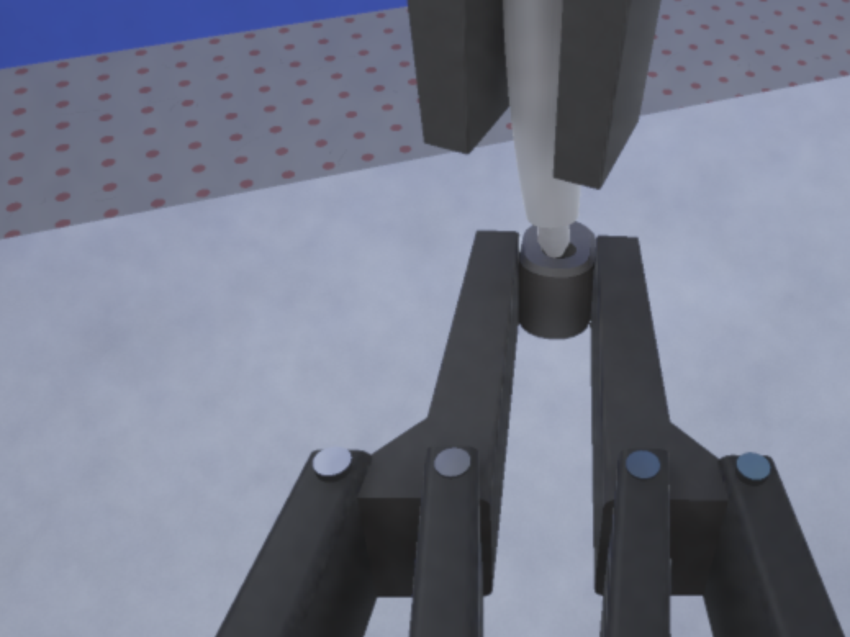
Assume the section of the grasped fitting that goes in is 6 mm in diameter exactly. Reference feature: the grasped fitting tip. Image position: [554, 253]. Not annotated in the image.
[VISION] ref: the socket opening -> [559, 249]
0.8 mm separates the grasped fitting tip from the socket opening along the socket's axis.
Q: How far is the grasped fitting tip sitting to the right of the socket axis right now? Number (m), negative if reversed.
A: -0.0007

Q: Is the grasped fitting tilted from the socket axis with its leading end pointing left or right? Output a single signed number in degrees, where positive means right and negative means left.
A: 5.0

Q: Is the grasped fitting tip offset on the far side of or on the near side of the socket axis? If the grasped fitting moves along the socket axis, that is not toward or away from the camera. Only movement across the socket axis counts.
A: Near side

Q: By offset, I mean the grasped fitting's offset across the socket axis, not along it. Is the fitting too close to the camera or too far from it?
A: Too close

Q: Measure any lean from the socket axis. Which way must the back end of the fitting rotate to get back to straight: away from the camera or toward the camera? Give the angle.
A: Toward the camera, 1.8°

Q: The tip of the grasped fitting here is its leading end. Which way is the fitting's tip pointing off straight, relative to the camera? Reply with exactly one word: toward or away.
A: toward
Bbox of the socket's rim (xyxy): [541, 239, 576, 258]
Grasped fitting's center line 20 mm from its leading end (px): [549, 156]
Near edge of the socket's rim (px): [558, 258]
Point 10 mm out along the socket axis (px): [561, 203]
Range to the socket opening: 15.2 cm
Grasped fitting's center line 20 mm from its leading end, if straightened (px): [558, 157]
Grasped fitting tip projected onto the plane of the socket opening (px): [554, 256]
